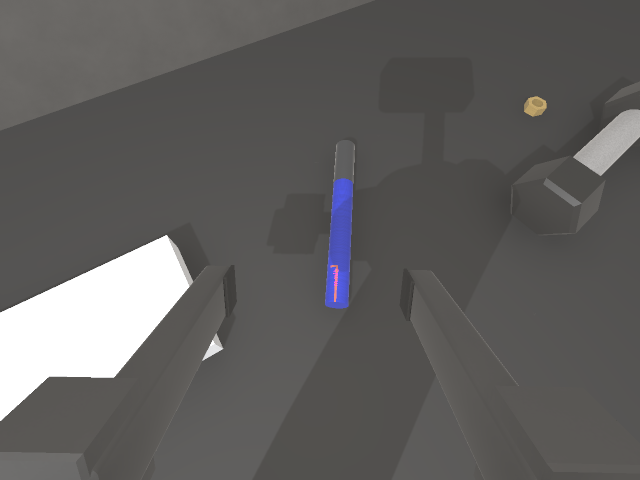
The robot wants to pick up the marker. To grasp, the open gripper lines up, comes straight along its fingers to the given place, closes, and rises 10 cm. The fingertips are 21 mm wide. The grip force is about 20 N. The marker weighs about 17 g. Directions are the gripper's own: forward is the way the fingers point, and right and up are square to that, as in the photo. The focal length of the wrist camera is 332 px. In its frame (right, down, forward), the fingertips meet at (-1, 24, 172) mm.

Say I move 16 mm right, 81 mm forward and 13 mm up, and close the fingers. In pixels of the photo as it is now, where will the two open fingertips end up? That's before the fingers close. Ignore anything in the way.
(283, 218) and (399, 221)

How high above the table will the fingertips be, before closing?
17 mm

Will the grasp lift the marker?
Yes.
